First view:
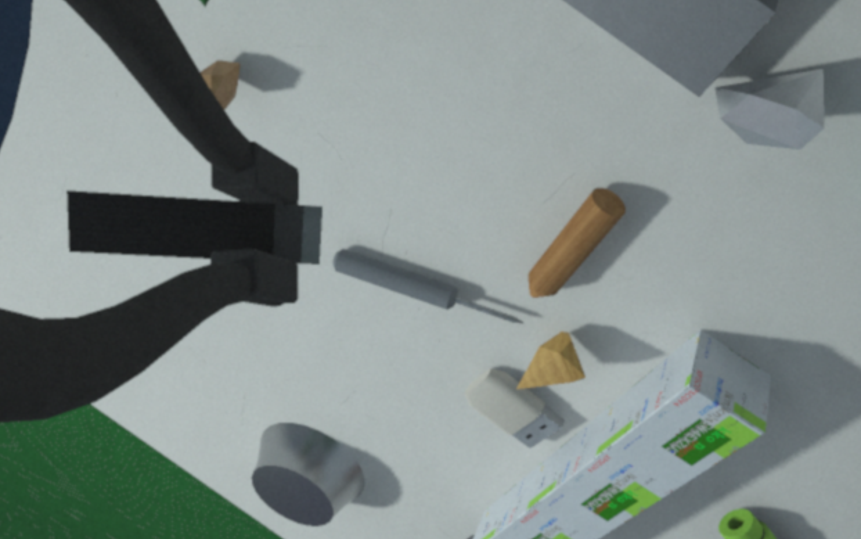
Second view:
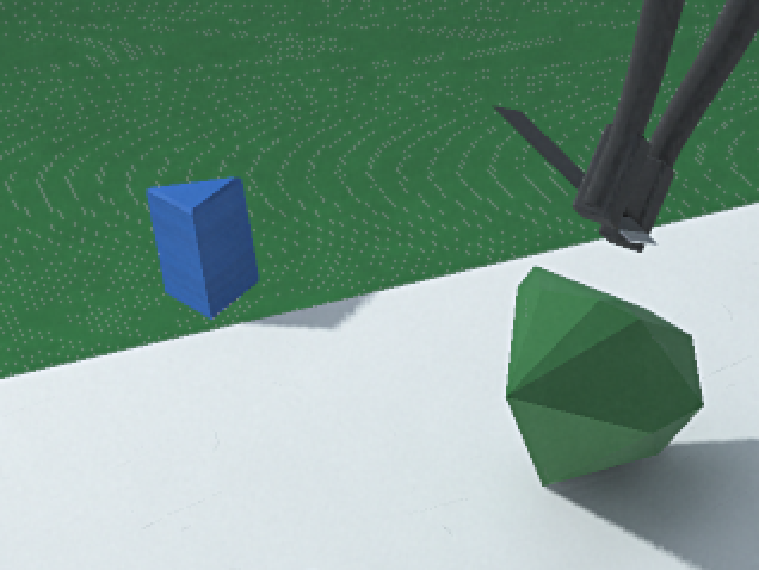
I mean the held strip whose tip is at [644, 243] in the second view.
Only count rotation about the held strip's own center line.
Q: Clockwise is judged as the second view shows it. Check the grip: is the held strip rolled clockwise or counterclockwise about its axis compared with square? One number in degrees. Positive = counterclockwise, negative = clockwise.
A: 18
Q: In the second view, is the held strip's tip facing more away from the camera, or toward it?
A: toward
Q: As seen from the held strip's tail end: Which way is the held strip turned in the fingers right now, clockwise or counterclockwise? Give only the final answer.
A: clockwise
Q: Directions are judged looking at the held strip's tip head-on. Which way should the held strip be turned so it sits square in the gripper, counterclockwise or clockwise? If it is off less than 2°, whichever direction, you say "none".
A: clockwise
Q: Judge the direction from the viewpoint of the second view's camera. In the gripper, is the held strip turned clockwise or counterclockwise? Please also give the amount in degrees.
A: 18° counterclockwise
